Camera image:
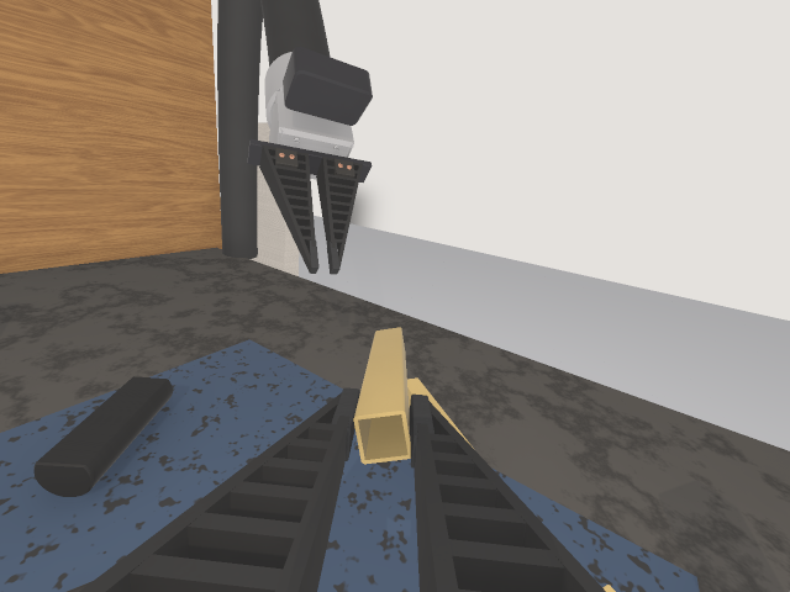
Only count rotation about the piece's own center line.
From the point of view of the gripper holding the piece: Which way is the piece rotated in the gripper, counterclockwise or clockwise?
counterclockwise

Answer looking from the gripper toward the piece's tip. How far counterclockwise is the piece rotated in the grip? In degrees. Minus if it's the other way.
13.6

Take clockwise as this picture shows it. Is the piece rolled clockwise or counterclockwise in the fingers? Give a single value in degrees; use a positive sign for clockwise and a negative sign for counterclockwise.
-13.6

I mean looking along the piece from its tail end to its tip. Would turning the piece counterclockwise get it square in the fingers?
no
